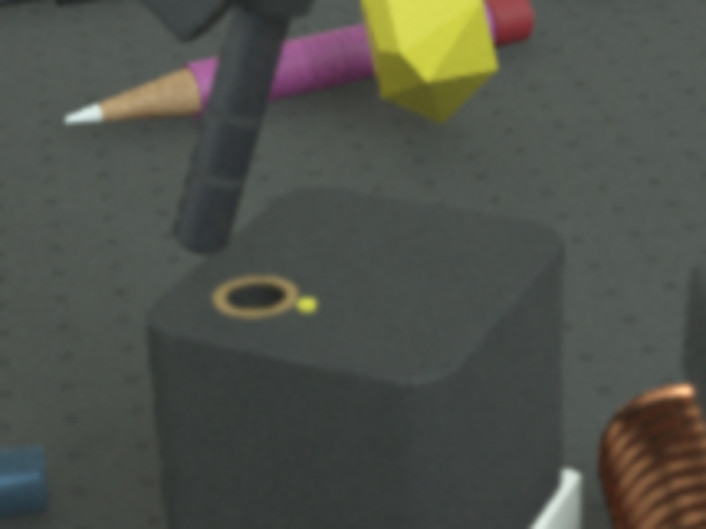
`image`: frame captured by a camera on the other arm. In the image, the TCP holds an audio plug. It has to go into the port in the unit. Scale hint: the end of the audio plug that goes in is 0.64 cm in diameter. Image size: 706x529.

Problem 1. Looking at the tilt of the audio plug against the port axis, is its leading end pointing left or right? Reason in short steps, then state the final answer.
Leading end at (198,243)
20 mm back along its center line: (242,82)
If it were straight, that would be at (184,73)
The difference has a component of 57.1 px right
At about 9.51 px/mm, that's 57.1 / 9.51 = 6.0 mm
Its top leans asin(6.0 / 20) = 17° that way, so its leading end points left
So: Left
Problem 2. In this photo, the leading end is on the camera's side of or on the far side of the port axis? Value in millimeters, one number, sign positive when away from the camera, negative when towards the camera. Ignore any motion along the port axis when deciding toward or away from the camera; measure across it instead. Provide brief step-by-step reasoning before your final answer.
Leading end at (198,243), port at (255,296)
Gap along the axis ≈ 5.4 mm
Pushed straight in, it lands at (201,287)
Its miss has a component of 12.7 px away from the camera
Scale that way ≈ 4.19 px/mm
Offset = 12.7 / 4.19 = 3.0 mm
So: 3.0
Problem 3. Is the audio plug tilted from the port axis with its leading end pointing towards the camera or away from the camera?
Away
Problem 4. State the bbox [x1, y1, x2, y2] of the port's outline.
[224, 281, 287, 311]
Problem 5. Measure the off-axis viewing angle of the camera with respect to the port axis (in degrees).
62
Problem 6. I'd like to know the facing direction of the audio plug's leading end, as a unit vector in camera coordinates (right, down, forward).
[-0.25, 0.85, 0.46]
